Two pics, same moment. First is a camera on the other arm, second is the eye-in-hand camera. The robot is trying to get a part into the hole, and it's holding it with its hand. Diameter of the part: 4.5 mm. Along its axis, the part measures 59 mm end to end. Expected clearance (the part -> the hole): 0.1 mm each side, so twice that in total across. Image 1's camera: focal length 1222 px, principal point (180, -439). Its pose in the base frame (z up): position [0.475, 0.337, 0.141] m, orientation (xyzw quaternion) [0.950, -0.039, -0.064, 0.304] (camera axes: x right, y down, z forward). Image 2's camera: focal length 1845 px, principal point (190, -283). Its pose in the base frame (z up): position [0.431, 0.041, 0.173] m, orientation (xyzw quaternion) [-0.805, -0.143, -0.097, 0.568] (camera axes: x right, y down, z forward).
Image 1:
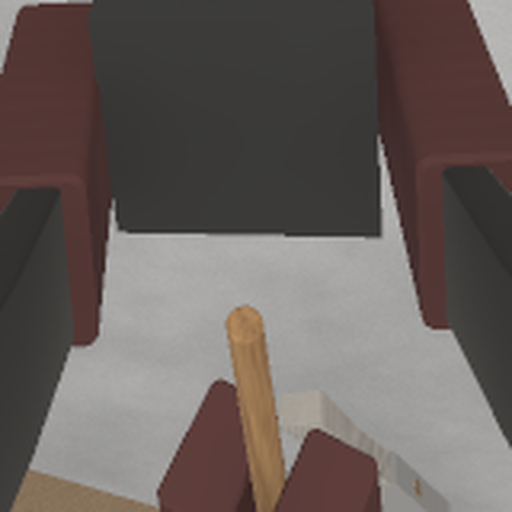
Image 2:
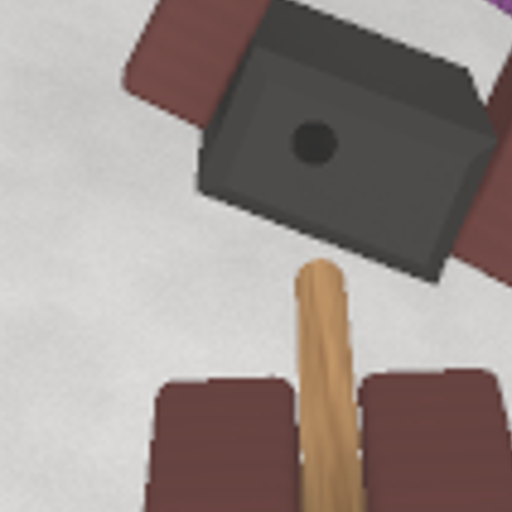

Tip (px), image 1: (244, 322)
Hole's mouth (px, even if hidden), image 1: (212, 196)
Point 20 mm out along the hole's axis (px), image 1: (226, 328)
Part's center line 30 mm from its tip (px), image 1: (267, 469)
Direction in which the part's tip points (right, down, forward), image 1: [-0.12, -0.90, -0.43]
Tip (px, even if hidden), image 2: (320, 280)
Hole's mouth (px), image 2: (314, 143)
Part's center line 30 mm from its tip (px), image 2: (331, 474)
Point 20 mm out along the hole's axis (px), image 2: (320, 212)
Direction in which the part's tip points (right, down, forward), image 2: [0.04, -0.17, 0.98]
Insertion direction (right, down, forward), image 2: [0.04, -0.08, 1.00]
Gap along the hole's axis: 24.7 mm
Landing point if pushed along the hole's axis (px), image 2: (312, 186)
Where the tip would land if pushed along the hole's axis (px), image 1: (229, 163)
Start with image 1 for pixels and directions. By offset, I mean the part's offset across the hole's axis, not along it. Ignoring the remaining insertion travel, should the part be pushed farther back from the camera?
No.
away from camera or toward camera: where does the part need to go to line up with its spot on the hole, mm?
toward camera, 4.0 mm
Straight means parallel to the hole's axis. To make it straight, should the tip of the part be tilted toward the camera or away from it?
The tip should be tilted 4° away from the camera.
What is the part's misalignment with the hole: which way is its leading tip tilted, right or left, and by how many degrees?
Left, 2 degrees
